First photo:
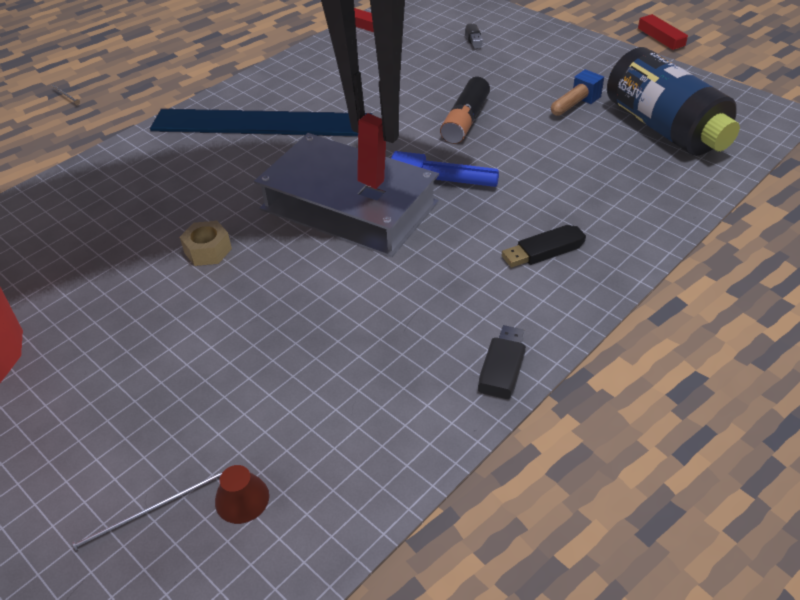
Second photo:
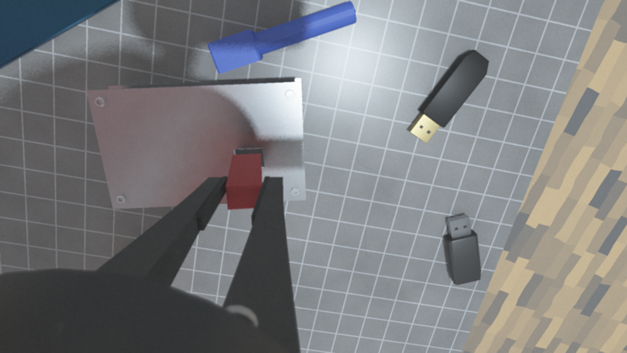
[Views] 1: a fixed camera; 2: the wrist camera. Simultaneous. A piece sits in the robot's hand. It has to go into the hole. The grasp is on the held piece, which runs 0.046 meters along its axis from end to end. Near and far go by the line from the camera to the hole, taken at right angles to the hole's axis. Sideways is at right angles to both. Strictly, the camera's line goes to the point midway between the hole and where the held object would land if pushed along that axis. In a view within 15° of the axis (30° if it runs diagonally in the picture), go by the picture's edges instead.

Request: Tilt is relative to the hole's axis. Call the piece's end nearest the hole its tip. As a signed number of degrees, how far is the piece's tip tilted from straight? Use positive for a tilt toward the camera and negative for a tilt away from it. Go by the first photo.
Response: -3°
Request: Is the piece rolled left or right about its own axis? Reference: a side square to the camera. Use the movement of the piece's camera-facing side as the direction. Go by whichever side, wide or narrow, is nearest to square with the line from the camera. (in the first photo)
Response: left
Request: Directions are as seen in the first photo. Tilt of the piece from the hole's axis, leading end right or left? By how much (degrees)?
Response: 5 degrees left
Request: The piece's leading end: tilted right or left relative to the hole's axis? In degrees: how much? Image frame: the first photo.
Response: 5 degrees left
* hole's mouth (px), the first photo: [371, 192]
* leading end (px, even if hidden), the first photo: [370, 182]
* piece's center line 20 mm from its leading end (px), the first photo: [371, 156]
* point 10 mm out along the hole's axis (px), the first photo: [370, 179]
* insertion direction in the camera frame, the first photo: [0.04, 0.70, 0.71]
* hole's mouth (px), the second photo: [249, 158]
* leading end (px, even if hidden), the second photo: [247, 163]
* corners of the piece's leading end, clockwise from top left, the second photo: [234, 155], [259, 154], [259, 169], [235, 171]
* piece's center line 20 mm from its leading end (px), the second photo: [246, 176]
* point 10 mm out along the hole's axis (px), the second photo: [247, 164]
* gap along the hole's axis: 8 mm
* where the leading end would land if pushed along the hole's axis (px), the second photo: [249, 158]
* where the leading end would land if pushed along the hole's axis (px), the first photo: [371, 192]
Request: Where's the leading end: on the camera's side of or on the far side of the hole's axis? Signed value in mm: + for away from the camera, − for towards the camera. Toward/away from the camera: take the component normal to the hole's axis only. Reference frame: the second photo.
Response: 0
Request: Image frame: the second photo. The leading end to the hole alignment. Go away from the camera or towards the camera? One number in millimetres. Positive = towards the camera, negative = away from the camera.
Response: 0
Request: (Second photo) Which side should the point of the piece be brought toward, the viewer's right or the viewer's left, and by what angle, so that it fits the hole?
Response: The viewer's right, 6°
